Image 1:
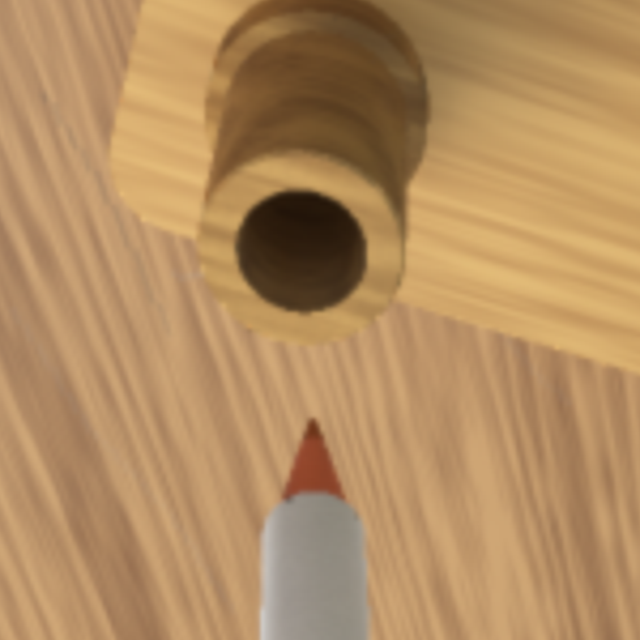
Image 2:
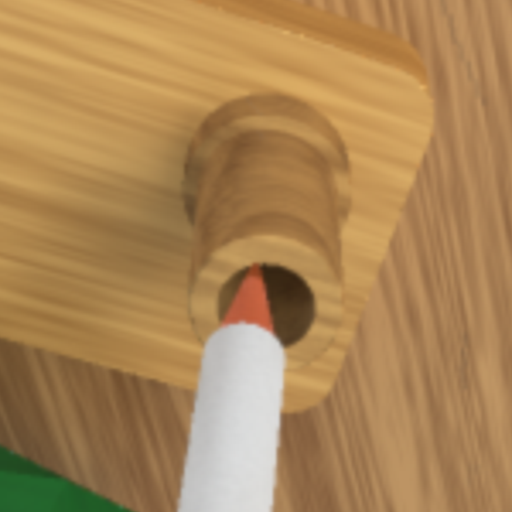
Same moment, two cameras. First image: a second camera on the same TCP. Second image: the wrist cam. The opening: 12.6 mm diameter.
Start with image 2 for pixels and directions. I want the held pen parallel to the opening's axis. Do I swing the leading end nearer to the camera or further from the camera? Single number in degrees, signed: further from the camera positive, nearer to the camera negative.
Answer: 0.9

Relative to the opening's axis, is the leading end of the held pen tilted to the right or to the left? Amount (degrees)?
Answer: Right, 2.8°

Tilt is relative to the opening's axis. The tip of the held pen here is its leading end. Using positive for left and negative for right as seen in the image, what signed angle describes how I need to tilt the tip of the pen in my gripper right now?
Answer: 2.8°

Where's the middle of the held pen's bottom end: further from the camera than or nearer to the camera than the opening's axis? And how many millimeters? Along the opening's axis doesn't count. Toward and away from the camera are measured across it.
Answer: Nearer, 12.0 mm

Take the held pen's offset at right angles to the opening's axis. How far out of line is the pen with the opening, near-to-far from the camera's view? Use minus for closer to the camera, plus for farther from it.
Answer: -12.0 mm
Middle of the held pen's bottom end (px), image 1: (313, 422)
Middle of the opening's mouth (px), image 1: (301, 252)
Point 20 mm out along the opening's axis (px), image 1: (290, 349)
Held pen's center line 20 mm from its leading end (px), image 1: (314, 531)
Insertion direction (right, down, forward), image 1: [-0.05, -0.63, 0.78]
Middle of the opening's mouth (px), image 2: (266, 308)
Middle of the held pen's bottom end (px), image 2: (255, 265)
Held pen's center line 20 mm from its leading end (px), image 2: (244, 355)
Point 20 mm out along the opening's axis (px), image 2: (265, 392)
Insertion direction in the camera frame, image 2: [-0.05, -0.63, 0.78]
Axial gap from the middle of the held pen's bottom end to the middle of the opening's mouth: 11.4 mm
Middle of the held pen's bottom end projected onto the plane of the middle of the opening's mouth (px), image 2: (256, 221)
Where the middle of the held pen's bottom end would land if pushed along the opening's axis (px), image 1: (318, 366)
